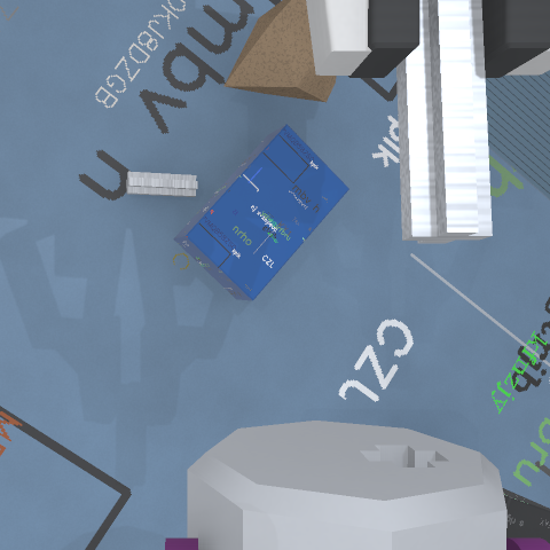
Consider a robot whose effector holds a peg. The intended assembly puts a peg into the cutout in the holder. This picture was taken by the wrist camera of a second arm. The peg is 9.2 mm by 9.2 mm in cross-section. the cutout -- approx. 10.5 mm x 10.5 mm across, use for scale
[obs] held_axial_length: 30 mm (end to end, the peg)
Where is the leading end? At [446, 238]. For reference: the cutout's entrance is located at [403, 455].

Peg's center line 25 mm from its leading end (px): [438, 32]
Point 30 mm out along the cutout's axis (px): [404, 231]
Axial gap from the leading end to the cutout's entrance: 28.7 mm
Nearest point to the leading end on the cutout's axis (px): [404, 241]
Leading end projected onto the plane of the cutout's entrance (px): [445, 481]
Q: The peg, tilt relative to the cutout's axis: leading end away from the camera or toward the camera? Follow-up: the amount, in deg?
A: Toward, 5°
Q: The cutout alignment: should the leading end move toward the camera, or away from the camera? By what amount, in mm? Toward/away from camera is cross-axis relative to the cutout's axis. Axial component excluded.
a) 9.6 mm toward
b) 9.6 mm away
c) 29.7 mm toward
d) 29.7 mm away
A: b
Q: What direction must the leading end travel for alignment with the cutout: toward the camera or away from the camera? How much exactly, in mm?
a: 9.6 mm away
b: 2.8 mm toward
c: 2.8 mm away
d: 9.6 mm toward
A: a
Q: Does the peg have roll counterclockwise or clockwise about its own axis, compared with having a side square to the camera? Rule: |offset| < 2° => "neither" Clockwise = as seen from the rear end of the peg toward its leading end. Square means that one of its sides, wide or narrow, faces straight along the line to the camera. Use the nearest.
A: Counterclockwise
